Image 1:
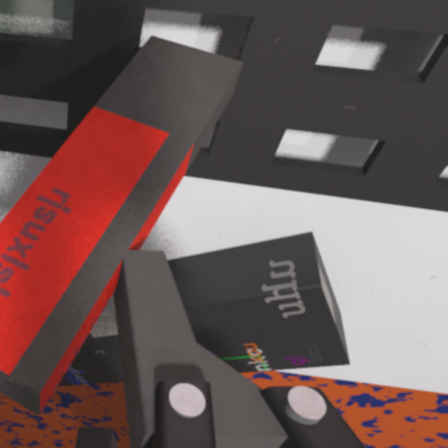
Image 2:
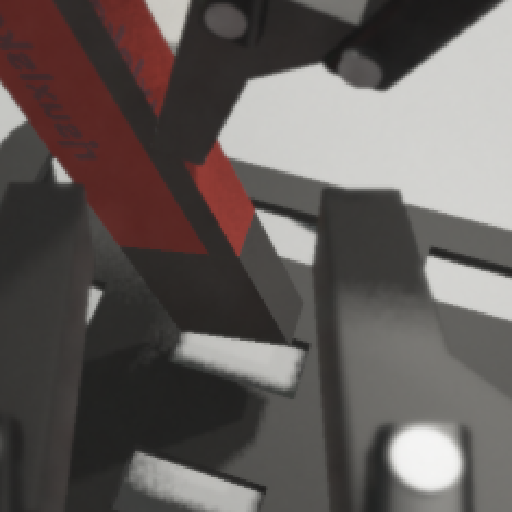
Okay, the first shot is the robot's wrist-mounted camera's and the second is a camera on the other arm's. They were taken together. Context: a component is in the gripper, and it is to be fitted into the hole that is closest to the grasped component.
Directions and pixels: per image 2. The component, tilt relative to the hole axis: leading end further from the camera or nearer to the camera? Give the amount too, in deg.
0 degrees
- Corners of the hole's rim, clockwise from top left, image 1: (145, 7), (254, 16), (238, 64), (138, 54)

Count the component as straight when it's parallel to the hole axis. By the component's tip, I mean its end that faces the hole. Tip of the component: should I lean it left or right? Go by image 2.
Left.

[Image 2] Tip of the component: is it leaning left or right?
Right.
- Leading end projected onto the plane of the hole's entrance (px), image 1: (193, 36)
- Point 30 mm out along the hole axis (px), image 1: (190, 106)
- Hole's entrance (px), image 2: (239, 351)
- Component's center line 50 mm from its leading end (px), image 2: (137, 150)
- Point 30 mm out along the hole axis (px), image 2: (244, 269)
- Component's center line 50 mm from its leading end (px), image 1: (94, 205)
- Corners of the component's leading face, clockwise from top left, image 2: (198, 294), (300, 306), (289, 345), (185, 331)
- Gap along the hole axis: 12.9 mm
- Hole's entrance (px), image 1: (193, 36)
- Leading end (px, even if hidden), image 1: (192, 64)
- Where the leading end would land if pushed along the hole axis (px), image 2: (240, 352)
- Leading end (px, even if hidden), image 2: (242, 319)

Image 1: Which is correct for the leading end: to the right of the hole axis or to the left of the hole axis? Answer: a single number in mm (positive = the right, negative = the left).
+0.2

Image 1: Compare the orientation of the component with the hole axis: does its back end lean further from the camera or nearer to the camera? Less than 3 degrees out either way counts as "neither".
neither
